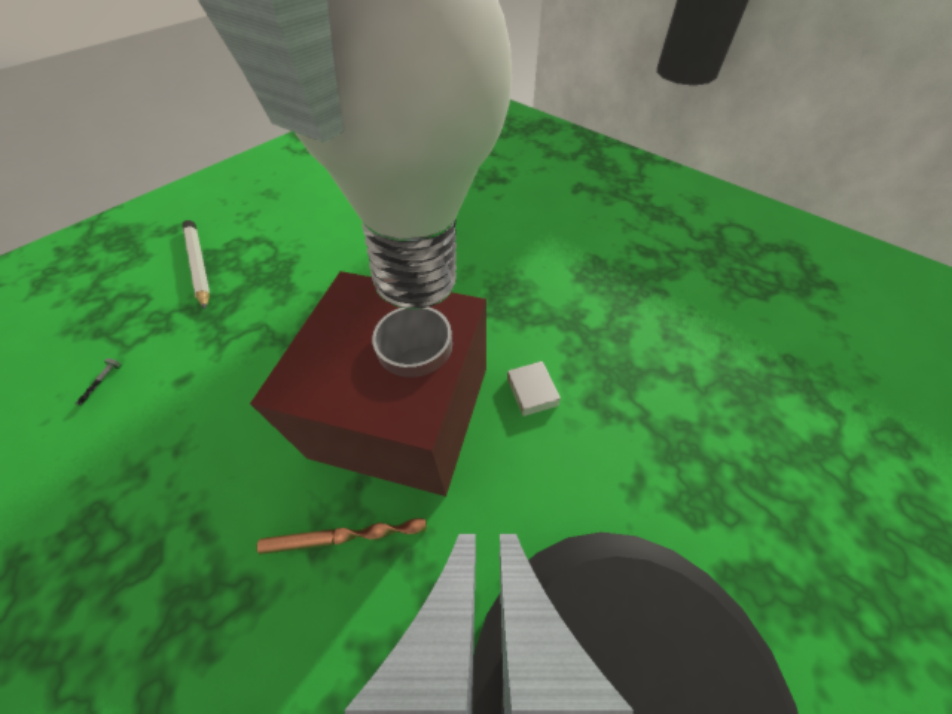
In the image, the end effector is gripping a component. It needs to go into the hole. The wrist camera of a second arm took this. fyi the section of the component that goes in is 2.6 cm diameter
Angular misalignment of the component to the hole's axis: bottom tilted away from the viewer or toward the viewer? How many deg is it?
1.0° toward
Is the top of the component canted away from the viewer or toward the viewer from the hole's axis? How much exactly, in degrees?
1.0° away
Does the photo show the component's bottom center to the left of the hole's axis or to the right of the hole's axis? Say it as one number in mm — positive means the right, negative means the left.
5.1
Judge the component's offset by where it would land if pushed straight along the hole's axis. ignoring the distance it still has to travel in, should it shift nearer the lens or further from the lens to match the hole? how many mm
further from the lens, 2.9 mm
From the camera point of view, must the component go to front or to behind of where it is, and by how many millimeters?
To behind, 2.9 mm
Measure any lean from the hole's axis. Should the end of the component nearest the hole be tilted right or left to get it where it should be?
right
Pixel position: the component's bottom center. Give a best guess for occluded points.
(415, 282)
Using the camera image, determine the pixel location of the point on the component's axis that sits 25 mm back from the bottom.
(408, 210)
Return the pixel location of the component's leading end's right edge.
(451, 277)
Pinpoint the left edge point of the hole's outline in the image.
(376, 342)
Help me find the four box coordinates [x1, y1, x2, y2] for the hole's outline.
[375, 307, 447, 364]
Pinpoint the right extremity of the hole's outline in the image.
(447, 327)
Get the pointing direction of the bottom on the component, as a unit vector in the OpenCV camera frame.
[-0.08, 0.60, 0.80]
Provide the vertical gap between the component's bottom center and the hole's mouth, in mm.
28.4
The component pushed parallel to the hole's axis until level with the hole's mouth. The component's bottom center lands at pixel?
(426, 337)
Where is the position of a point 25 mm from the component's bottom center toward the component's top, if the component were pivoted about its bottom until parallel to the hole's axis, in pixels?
(400, 213)
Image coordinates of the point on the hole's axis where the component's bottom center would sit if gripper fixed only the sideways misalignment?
(397, 279)
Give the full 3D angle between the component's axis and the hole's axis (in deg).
5.1
